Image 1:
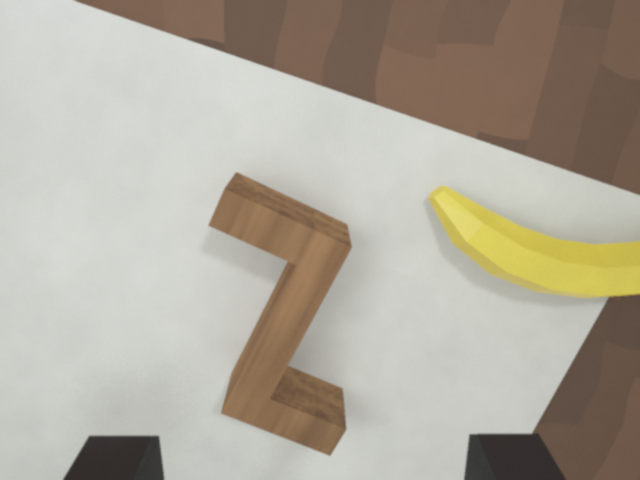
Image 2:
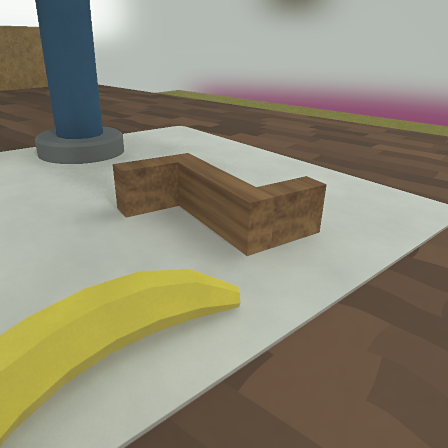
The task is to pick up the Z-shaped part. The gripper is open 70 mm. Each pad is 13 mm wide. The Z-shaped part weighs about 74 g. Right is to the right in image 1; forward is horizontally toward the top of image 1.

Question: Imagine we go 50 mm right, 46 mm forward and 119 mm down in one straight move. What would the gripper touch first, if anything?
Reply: Nothing
